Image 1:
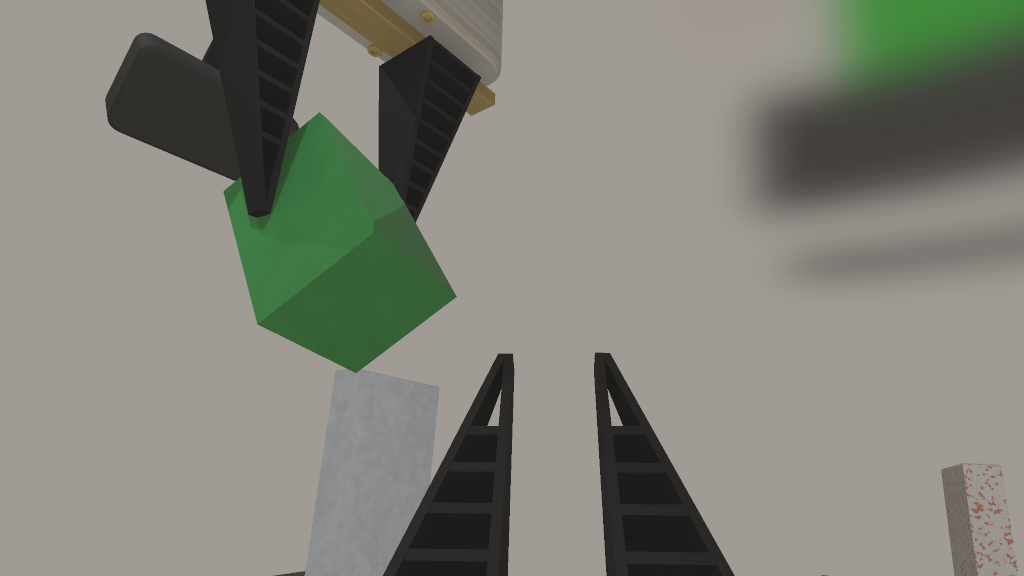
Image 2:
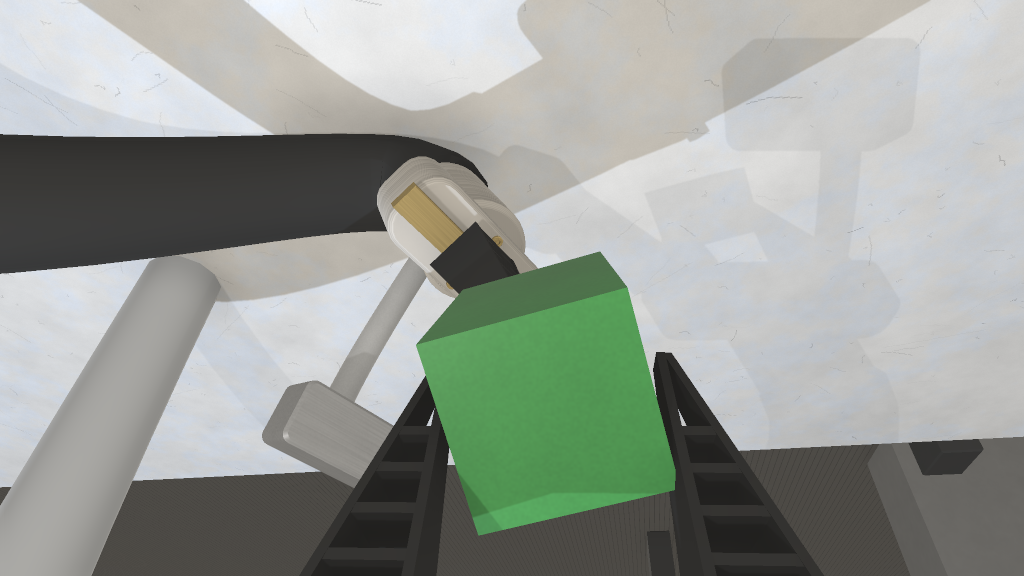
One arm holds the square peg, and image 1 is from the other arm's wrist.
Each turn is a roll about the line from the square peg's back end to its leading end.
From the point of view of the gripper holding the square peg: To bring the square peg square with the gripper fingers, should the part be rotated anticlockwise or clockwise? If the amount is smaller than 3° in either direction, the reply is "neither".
Clockwise
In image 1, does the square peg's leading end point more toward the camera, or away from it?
Toward
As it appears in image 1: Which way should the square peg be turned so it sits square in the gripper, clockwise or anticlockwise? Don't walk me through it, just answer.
Anticlockwise
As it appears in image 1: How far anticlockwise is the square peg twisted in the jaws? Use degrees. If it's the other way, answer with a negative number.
-15
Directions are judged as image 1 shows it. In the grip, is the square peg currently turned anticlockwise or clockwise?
Clockwise
